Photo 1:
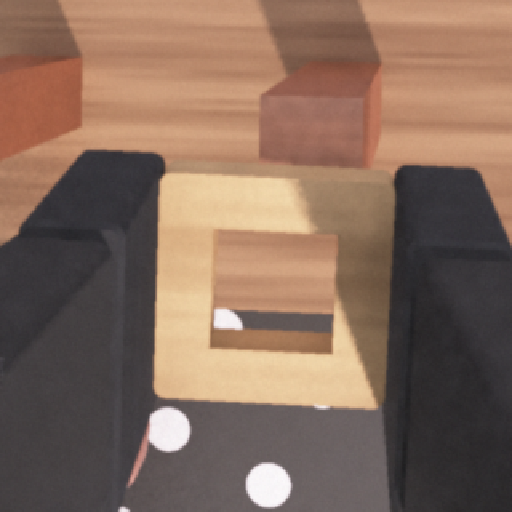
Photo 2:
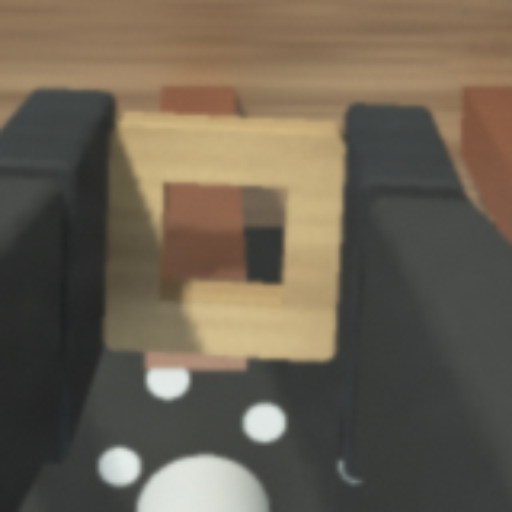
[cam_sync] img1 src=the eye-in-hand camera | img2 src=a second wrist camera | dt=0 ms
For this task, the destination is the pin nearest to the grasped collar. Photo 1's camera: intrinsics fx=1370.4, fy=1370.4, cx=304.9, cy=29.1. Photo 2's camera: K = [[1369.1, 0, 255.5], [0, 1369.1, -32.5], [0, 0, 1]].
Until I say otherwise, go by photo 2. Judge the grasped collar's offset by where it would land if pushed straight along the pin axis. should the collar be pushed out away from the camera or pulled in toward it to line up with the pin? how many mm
pushed out away from the camera, 12 mm

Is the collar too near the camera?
Yes

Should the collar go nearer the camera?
No

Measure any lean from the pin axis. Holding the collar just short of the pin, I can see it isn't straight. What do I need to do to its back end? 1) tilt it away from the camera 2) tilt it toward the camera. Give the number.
1

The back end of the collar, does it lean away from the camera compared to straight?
No

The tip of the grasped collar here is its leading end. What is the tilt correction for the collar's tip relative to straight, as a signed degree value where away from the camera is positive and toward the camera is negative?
-5.8°

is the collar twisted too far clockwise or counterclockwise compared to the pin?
clockwise

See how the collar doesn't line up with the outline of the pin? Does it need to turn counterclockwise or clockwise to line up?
counterclockwise

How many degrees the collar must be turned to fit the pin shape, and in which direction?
1.9° counterclockwise

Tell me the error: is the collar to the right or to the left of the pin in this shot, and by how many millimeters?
To the right, 3 millimeters

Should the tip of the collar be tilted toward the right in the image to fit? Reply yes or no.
no

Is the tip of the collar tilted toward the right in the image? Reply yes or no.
yes
